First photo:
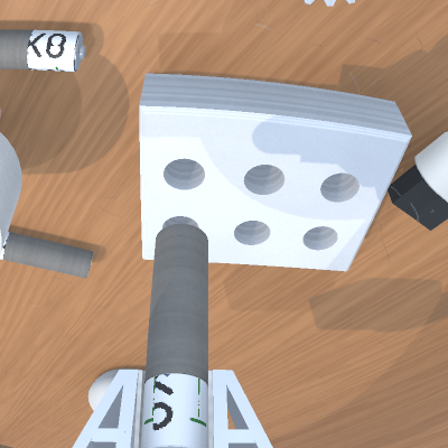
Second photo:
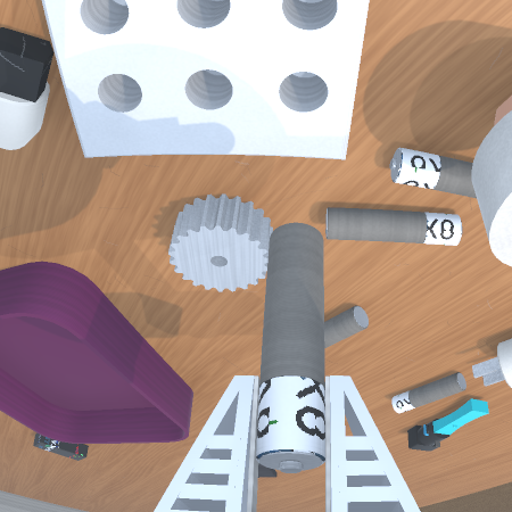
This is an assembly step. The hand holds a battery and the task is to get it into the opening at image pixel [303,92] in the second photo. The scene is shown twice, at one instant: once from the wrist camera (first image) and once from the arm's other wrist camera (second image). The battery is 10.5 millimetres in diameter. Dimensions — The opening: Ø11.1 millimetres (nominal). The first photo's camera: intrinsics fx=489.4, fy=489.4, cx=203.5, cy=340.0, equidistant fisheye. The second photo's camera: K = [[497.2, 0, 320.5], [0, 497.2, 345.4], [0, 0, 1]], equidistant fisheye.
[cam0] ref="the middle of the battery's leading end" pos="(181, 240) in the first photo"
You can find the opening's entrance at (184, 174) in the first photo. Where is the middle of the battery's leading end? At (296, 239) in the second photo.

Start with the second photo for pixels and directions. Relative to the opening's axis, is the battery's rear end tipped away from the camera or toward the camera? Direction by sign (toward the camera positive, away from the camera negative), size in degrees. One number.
0
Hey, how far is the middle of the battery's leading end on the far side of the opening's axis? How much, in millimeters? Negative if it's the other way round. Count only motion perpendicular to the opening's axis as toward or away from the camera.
12.5
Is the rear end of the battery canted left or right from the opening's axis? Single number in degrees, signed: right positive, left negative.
0
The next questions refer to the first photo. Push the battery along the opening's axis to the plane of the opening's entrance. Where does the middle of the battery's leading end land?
(186, 137)
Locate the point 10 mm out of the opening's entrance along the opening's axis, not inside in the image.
(183, 200)
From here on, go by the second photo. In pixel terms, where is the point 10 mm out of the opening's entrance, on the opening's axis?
(302, 115)
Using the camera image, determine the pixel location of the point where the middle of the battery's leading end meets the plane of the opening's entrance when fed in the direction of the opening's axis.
(301, 135)
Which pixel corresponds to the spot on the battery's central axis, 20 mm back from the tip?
(293, 326)
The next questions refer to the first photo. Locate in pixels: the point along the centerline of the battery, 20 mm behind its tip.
(178, 325)
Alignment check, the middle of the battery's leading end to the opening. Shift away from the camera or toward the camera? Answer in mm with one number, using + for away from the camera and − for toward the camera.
12.5
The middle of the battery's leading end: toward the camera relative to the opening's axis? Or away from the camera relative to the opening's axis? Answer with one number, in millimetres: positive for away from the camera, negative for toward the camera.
-12.5
